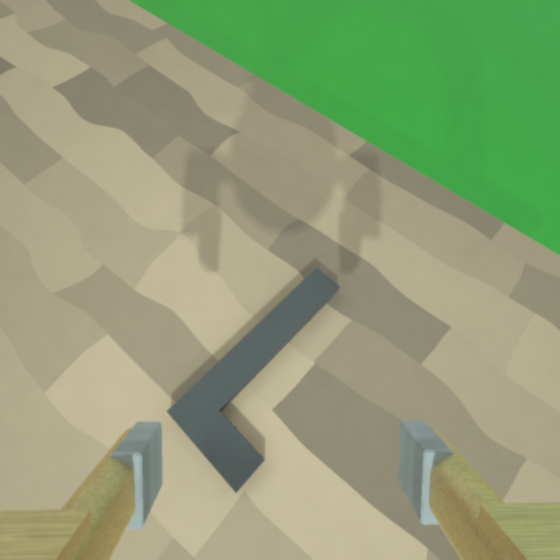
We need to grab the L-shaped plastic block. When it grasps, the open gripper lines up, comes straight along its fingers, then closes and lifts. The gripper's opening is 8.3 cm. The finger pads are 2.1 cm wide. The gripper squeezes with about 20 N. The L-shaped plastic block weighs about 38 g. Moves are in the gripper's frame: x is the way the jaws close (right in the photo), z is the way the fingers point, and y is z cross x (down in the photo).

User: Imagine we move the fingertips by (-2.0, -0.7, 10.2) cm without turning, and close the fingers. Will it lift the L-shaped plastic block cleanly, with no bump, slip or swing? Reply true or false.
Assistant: false

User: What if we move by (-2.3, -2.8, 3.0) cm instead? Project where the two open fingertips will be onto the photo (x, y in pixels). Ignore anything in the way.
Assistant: (128, 349) and (322, 350)

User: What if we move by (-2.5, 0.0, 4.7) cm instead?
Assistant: (140, 397) and (312, 397)

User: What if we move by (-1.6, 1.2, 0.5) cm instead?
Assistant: (122, 477) and (350, 475)

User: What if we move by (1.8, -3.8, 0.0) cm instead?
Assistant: (212, 346) and (452, 347)

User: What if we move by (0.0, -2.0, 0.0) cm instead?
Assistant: (161, 398) and (400, 397)

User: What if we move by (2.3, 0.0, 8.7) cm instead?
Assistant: (246, 369) and (382, 369)

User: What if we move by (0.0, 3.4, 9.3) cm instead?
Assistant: (209, 420) and (341, 419)
